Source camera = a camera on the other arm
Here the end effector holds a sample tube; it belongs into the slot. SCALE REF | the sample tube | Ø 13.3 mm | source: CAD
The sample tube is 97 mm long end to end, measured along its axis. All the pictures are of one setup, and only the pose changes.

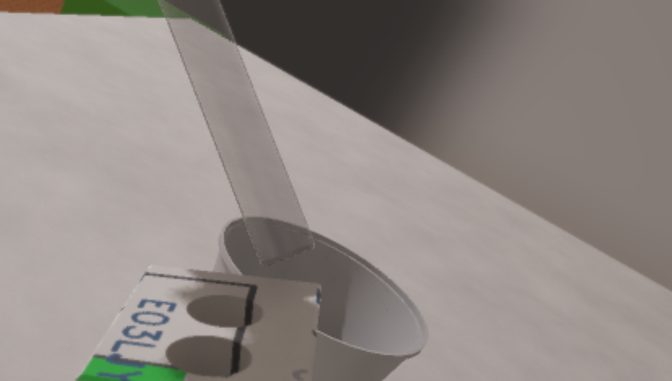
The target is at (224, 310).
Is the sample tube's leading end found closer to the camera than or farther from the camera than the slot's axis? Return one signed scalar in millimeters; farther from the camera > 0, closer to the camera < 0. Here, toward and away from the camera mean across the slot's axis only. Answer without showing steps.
20.6

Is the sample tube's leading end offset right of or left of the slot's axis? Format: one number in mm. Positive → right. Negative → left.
13.3

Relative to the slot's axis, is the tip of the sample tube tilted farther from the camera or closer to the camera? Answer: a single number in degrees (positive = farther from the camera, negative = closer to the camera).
-23

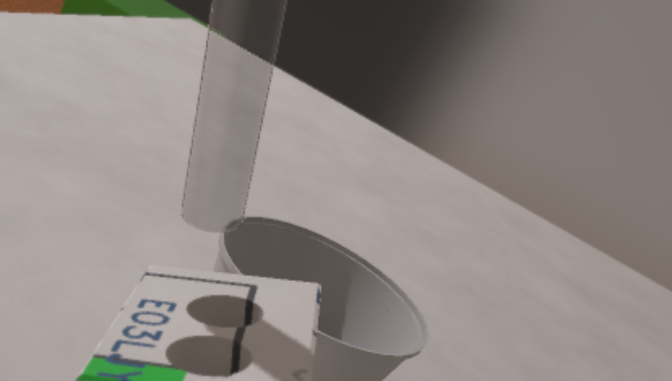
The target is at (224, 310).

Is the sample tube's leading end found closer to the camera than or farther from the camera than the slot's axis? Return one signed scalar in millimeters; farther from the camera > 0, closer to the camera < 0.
3.0

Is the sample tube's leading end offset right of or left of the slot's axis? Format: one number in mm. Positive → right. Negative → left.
-4.2

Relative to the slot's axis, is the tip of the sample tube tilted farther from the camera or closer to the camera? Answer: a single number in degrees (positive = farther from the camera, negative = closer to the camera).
7

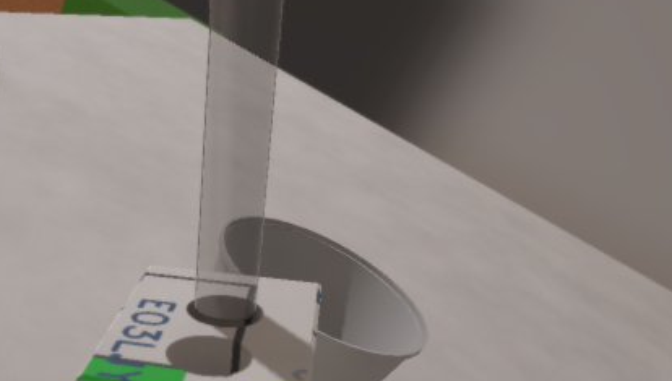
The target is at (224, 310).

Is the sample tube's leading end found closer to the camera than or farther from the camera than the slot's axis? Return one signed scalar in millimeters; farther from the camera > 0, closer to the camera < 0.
0.0

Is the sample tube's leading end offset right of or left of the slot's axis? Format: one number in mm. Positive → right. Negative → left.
0.0

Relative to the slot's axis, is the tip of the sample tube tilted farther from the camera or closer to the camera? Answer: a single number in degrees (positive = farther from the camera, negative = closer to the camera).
0

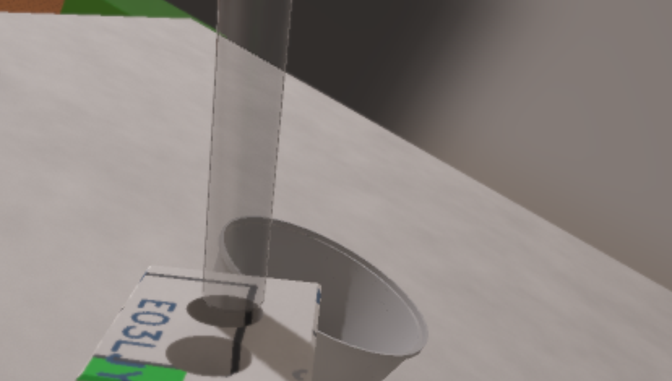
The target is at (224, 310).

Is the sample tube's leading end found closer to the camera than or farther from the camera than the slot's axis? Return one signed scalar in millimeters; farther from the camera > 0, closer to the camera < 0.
-1.2

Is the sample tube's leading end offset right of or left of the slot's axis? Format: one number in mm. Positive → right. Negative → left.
1.5

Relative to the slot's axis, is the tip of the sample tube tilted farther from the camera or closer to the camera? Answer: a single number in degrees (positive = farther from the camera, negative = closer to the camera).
0

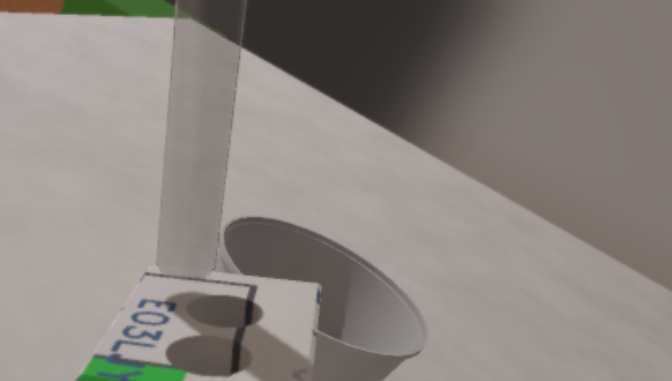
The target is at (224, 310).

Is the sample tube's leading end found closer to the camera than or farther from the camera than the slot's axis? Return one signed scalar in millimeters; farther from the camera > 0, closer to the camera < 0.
6.4

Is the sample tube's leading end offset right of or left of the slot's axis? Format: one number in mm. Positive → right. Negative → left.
-9.2

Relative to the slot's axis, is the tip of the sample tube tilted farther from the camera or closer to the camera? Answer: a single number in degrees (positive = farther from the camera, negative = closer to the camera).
3

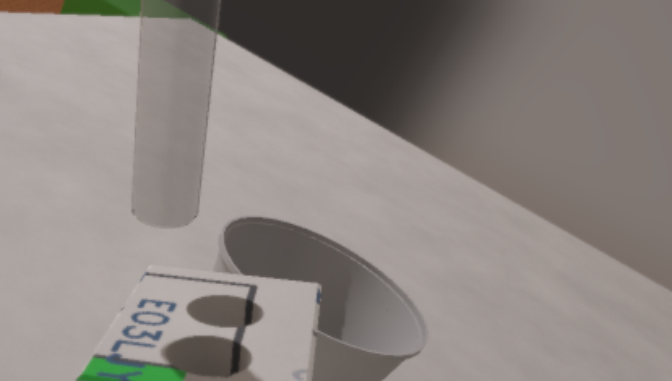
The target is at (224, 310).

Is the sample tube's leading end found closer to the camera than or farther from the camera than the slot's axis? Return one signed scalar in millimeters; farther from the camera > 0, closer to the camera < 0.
-7.9

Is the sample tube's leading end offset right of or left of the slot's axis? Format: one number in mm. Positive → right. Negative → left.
-13.5

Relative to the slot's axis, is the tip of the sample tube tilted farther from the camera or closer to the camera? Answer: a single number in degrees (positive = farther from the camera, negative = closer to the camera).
10

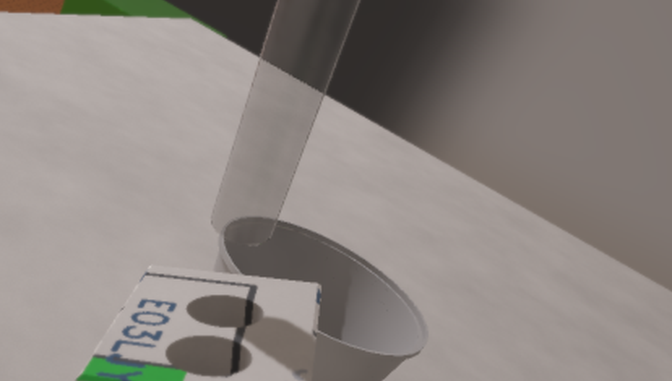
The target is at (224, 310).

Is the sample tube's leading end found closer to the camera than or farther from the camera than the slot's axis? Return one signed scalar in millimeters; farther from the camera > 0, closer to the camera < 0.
1.8

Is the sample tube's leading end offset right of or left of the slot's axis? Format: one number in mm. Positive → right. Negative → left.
2.0

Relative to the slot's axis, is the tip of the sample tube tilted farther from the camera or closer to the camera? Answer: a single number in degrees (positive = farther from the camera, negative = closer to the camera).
14

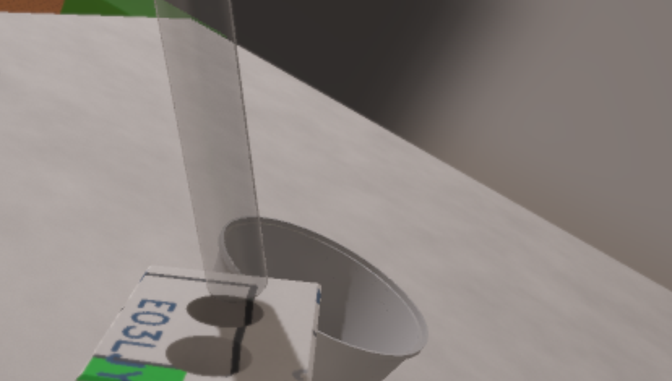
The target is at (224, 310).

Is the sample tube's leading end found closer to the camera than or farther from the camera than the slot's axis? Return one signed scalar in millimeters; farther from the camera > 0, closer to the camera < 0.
4.4

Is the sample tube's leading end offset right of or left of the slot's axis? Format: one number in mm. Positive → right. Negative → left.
2.5

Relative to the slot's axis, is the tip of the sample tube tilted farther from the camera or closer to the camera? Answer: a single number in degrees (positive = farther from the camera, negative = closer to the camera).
12
